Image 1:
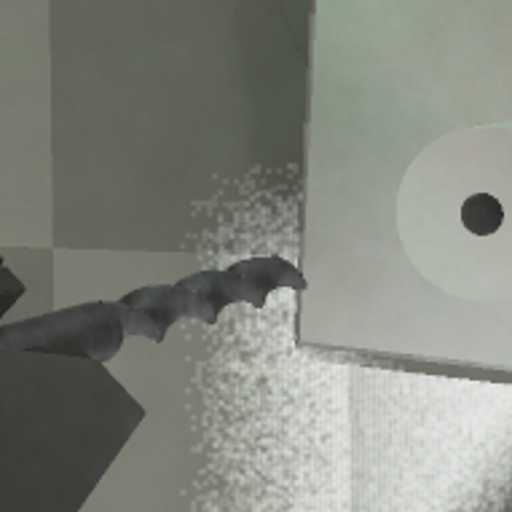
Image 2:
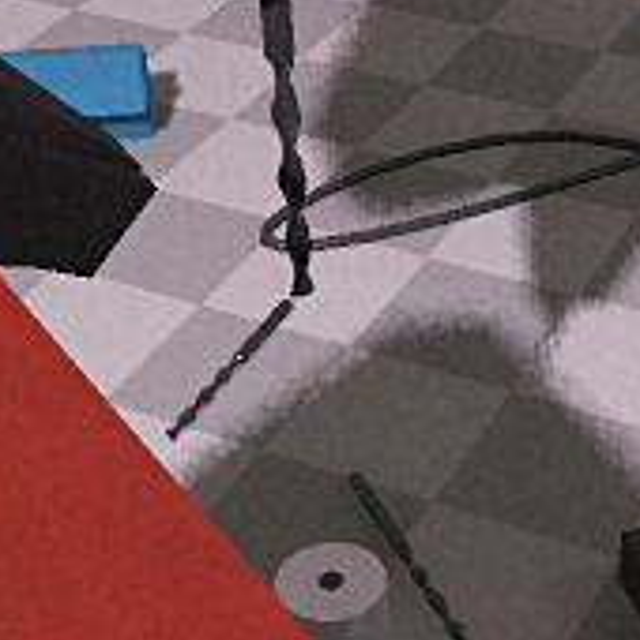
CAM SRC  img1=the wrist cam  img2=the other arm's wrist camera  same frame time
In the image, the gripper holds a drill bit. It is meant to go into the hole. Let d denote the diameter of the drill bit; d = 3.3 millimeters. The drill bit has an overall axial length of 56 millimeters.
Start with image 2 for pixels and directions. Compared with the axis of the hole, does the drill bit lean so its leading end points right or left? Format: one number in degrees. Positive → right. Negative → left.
0

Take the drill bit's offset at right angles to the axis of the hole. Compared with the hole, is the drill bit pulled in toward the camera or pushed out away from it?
Pulled in

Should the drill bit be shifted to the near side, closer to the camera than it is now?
No
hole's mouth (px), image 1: (481, 214)
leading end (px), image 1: (287, 273)
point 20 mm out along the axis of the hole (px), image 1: (420, 233)
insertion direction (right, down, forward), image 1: [0.47, -0.05, 0.88]
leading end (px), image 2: (302, 293)
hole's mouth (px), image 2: (330, 580)
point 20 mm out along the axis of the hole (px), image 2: (321, 474)
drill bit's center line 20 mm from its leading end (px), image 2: (288, 146)
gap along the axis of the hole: 50 mm
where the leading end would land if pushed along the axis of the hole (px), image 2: (329, 584)
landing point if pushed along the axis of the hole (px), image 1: (473, 216)

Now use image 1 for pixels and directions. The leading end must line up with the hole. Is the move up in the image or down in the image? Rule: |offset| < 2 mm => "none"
none
